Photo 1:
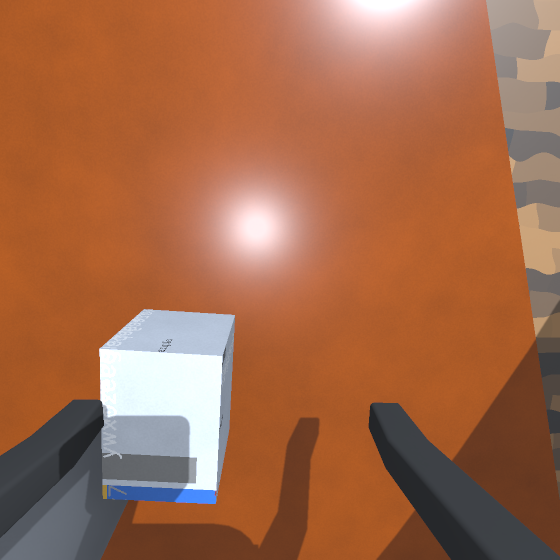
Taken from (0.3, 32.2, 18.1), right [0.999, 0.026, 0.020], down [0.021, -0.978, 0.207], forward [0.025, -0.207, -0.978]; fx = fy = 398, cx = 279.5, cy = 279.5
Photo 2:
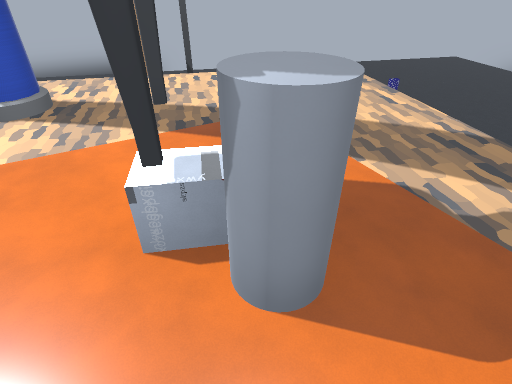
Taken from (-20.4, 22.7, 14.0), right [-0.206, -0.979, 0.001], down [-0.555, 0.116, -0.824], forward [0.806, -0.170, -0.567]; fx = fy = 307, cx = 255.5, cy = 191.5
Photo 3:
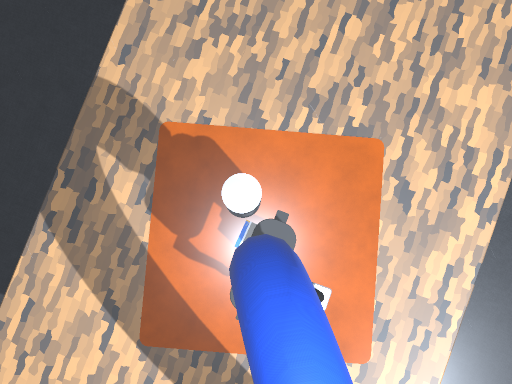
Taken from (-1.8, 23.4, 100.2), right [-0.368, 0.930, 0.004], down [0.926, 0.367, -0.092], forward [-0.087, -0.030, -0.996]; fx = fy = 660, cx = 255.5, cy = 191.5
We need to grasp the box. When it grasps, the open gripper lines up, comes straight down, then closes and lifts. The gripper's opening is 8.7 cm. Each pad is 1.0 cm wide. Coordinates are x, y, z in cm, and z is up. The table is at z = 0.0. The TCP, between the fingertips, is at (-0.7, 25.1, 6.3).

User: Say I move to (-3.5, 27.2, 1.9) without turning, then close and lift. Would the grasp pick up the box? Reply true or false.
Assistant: false
